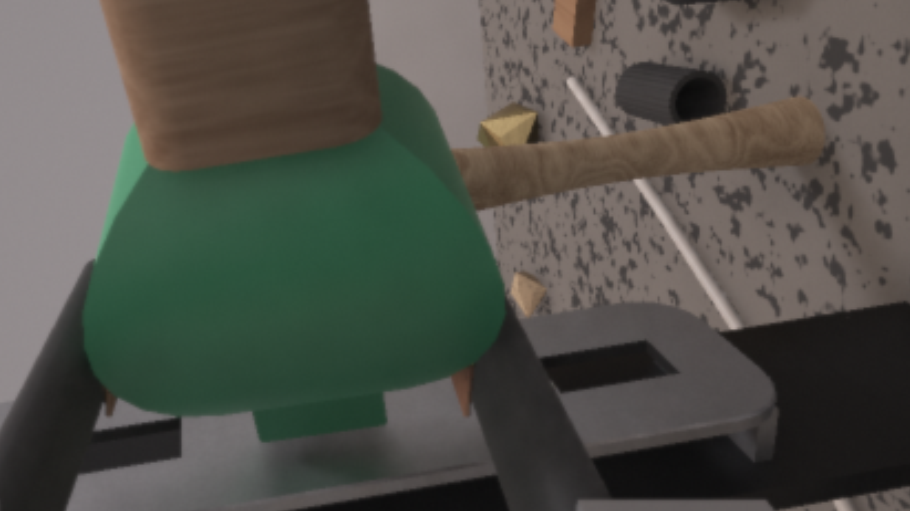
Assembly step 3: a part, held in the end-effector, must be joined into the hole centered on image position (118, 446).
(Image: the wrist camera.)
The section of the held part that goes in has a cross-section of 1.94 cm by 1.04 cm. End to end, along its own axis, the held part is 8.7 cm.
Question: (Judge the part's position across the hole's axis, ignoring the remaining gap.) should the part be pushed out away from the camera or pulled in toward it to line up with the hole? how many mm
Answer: pushed out away from the camera, 6.0 mm
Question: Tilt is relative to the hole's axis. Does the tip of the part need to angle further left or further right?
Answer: Further left
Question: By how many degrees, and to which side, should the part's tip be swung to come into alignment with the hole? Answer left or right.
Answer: 5 degrees, left
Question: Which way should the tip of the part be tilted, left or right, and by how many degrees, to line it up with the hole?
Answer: Left, 5 degrees
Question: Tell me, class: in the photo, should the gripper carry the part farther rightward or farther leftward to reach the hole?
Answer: It should carry it farther leftward.
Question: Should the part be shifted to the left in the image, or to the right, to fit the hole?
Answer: It should be shifted to the left.
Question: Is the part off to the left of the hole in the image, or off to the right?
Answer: It's off to the right.
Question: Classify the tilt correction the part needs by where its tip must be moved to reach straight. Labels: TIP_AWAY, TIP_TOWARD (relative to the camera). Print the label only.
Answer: TIP_TOWARD
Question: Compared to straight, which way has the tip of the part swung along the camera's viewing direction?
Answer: Away from the camera
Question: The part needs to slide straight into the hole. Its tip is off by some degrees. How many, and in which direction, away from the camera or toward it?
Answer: 10 degrees, away from the camera.
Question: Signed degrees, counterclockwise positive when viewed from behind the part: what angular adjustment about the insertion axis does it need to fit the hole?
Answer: +6
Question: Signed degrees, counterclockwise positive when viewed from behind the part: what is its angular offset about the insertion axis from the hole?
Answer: -6
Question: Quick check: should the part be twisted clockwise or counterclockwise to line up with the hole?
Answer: counterclockwise
